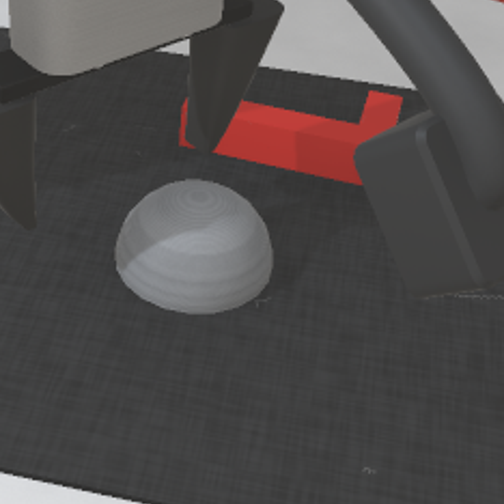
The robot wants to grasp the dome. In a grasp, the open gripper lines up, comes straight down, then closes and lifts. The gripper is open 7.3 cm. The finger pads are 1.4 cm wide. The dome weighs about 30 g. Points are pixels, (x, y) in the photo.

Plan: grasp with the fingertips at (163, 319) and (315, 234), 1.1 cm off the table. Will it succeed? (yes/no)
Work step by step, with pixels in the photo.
Way in: clear.
The fingers overlap it by 1.1 cm from their tips.
They meet a corner or a slope.
That's too steep for friction to hold.
Answer: no
